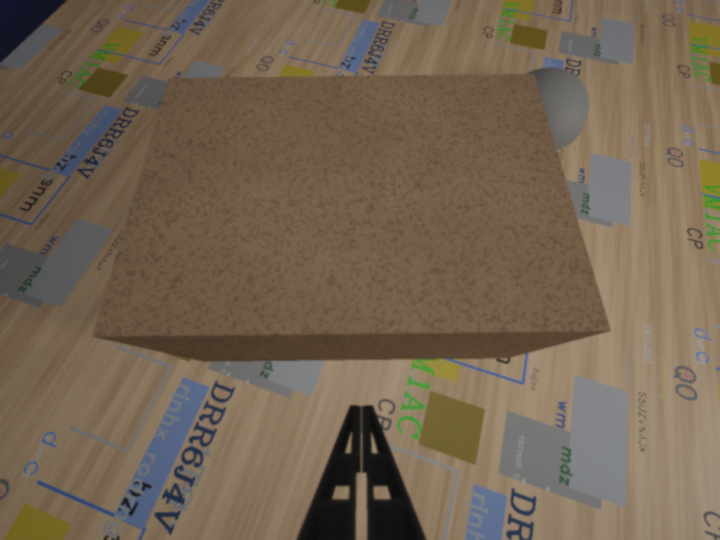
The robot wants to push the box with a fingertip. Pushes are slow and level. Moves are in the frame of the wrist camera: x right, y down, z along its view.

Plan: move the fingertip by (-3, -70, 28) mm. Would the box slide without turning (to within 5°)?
Yes
